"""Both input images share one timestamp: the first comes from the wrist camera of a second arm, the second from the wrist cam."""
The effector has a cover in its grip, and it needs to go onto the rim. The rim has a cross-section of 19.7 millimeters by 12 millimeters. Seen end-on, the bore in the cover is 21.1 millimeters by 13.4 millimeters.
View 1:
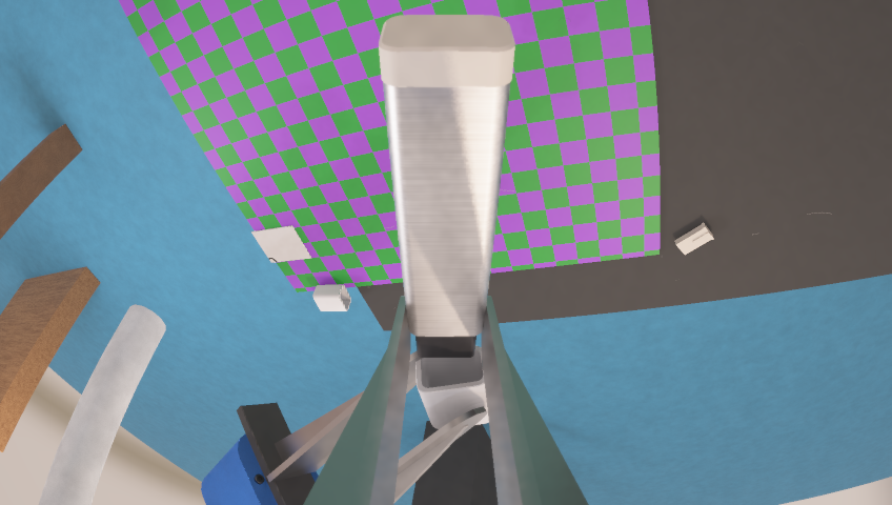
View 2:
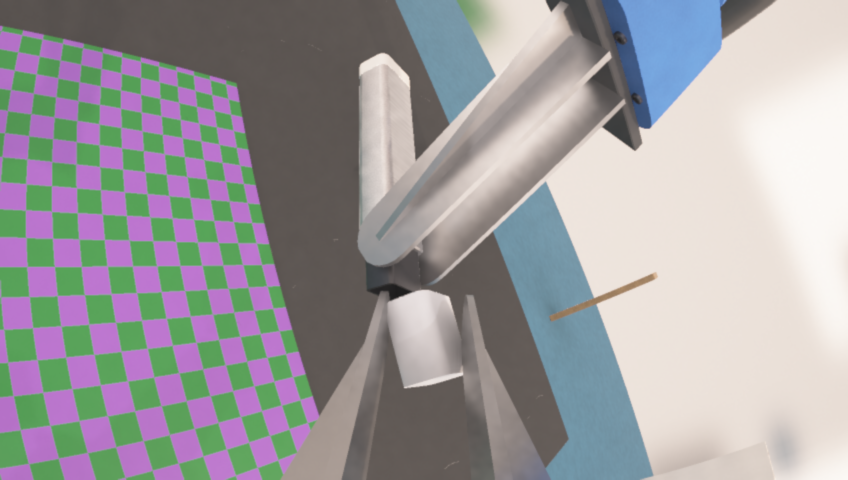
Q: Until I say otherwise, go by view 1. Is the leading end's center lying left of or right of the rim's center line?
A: Right
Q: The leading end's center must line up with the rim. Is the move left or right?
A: Left
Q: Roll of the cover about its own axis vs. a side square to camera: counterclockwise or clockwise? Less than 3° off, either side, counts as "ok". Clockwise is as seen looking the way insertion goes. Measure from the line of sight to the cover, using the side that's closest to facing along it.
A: Counterclockwise
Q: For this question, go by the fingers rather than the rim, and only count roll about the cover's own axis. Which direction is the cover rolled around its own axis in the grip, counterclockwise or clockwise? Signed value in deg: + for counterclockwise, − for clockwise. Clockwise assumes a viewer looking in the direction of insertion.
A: 26
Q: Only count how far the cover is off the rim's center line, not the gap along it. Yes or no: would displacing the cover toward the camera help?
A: No
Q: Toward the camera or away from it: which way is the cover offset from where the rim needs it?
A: Toward
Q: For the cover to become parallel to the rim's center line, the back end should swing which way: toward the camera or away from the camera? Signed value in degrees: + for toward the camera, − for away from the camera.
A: -7
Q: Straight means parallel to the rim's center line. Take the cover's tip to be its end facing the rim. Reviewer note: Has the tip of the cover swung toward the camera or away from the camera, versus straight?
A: The tip has swung 7° away from the camera.
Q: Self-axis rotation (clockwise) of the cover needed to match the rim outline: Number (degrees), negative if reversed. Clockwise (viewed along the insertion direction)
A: -4
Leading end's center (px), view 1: (451, 368)
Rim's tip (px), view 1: (445, 342)
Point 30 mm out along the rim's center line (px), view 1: (445, 379)
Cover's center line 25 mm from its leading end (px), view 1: (460, 403)
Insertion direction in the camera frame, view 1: [0.00, -0.64, -0.77]
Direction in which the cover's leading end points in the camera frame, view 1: [-0.15, -0.73, -0.67]
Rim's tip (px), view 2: (394, 293)
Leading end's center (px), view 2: (417, 301)
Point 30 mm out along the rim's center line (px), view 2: (399, 377)
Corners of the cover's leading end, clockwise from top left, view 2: (378, 305), (423, 287), (452, 297), (411, 312)
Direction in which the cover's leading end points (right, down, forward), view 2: [-0.26, -0.90, 0.36]
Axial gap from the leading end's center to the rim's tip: 4 mm
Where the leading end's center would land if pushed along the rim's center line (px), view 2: (416, 289)
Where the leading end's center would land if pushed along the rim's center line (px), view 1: (451, 362)
